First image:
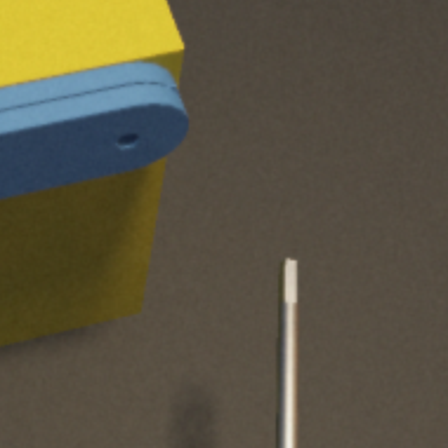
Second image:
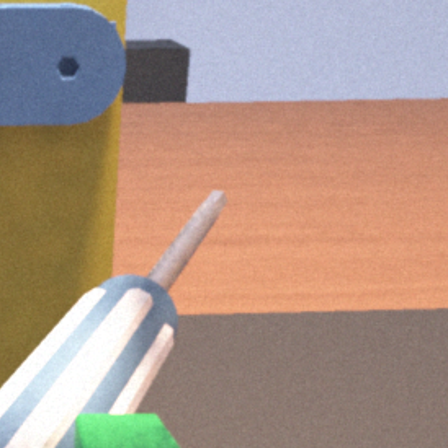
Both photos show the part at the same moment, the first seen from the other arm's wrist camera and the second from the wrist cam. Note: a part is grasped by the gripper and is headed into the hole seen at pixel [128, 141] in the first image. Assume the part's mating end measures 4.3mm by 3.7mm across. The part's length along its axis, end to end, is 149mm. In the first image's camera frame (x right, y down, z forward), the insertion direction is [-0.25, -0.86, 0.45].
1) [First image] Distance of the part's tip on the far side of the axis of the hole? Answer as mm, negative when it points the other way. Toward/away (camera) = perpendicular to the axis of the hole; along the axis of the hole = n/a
30.6
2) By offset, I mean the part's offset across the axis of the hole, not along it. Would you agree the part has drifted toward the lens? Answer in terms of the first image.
No
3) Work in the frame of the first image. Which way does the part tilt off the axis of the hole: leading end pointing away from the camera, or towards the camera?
Away
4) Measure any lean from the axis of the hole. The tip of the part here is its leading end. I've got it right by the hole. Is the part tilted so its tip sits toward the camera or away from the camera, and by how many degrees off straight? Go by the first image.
Tip away from the camera, 6°
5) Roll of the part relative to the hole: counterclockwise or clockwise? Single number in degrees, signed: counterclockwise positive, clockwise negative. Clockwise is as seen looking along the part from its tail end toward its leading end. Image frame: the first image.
-1
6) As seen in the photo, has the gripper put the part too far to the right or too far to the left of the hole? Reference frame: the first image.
It has put it too far to the right.
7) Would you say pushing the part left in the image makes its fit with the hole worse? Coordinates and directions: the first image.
No
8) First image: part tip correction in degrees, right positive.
-20
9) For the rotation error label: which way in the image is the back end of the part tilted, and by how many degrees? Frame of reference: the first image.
Left, 20°
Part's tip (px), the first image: x=289, y=262
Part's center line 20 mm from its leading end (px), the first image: x=288, y=351
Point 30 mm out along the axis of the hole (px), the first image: x=172, y=274
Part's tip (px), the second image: x=217, y=199
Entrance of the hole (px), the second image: x=68, y=67
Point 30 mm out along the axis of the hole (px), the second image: x=80, y=88
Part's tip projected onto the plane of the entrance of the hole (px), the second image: x=196, y=173
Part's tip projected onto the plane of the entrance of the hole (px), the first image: x=251, y=169
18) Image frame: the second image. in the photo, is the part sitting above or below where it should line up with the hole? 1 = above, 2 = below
2
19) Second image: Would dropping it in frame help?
No
